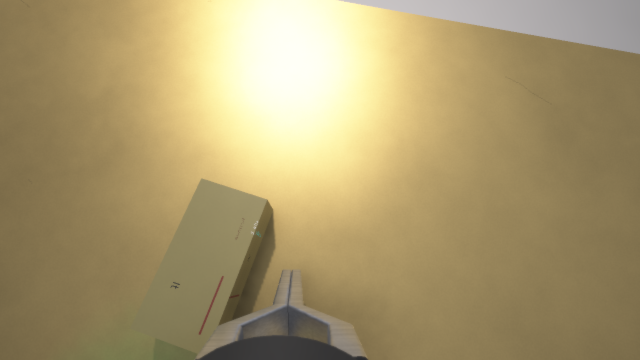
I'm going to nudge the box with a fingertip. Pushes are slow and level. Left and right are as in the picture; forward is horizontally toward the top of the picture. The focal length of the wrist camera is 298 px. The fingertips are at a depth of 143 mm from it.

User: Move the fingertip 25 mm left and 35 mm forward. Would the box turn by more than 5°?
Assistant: Yes

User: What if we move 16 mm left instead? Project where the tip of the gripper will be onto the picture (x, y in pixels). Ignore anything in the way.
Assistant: (258, 289)
